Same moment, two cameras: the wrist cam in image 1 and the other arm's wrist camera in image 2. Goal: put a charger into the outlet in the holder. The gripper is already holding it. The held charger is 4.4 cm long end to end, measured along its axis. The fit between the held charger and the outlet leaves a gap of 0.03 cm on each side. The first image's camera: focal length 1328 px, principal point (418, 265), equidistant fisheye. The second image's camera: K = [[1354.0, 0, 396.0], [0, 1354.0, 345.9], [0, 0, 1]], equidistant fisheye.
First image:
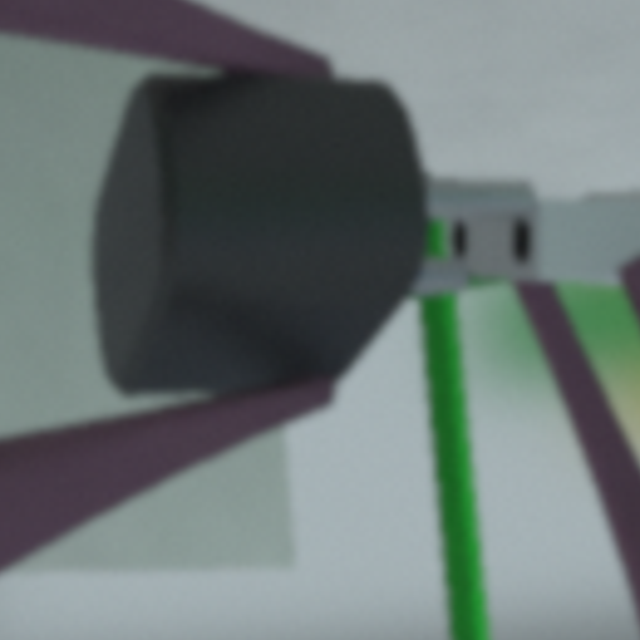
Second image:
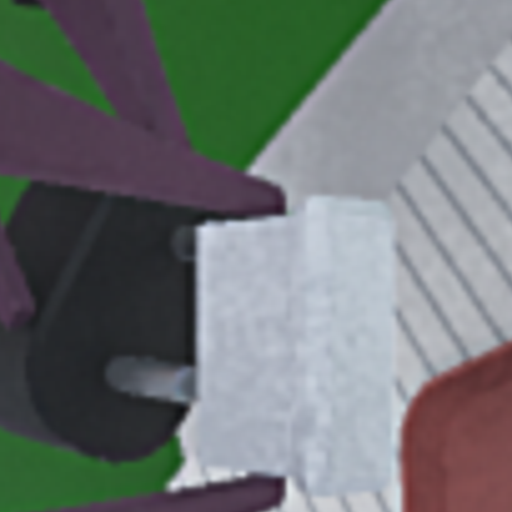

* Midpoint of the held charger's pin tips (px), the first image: (495, 238)
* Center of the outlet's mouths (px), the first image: (488, 239)
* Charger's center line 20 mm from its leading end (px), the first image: (334, 240)
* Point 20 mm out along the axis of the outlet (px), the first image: (327, 241)
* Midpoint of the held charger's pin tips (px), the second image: (226, 313)
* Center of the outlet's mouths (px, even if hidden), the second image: (229, 346)
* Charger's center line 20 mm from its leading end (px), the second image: (139, 306)
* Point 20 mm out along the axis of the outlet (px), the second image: (141, 346)
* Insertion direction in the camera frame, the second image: [0.67, 0.00, -0.74]
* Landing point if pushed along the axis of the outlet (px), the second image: (230, 313)
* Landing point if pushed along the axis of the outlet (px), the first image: (501, 238)
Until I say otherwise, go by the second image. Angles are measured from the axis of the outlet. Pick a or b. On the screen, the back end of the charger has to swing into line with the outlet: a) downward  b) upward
a
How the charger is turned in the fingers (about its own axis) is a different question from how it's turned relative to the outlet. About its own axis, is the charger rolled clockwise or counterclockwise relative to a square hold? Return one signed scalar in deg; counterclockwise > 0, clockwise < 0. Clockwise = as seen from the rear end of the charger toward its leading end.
28
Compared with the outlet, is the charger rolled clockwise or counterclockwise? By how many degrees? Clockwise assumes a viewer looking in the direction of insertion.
28° counterclockwise
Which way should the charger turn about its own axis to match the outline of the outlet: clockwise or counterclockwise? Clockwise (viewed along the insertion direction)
Clockwise
